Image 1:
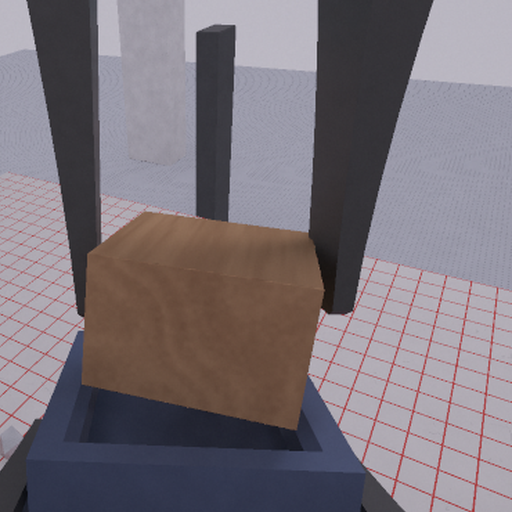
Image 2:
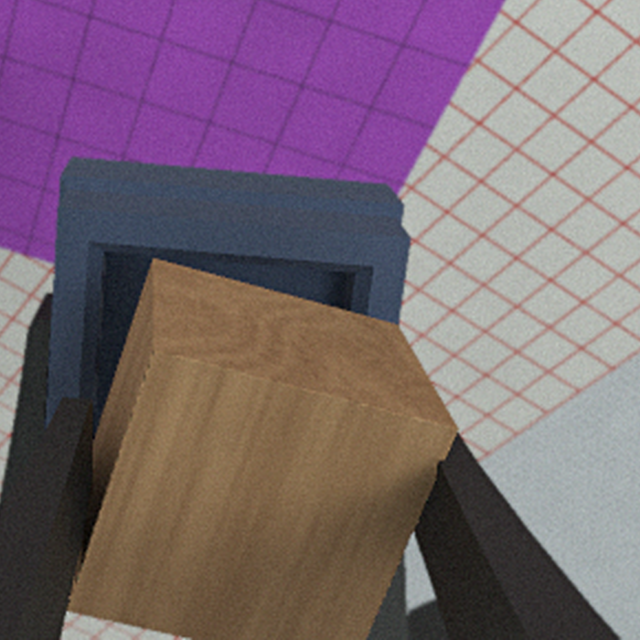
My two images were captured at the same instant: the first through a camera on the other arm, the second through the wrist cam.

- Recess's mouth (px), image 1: (186, 384)
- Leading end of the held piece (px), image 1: (200, 357)
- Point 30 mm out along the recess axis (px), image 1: (192, 231)
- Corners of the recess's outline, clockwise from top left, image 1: (102, 342), (263, 347), (306, 443), (77, 435)
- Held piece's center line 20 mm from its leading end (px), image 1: (212, 258)
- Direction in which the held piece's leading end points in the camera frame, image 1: [-0.07, 0.95, 0.31]
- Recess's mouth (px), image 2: (217, 384)
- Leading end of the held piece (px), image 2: (237, 401)
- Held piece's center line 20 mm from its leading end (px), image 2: (254, 503)
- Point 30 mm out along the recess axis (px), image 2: (223, 526)
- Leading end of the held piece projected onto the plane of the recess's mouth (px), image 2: (235, 382)
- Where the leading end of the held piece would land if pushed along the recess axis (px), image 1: (198, 382)
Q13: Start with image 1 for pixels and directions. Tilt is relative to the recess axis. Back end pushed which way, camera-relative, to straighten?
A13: Away from the camera.
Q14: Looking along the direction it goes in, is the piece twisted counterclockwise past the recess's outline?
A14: No.
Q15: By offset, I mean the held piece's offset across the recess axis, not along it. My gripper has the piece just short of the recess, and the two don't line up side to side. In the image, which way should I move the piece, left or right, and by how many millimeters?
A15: Left, 2.5 mm
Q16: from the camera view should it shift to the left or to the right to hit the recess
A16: to the left
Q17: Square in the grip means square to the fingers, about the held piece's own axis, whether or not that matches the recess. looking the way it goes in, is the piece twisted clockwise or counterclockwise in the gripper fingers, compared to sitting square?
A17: clockwise
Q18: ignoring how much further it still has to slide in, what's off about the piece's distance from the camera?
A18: it's too far
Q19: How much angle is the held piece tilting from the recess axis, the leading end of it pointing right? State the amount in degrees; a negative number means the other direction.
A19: -3.8
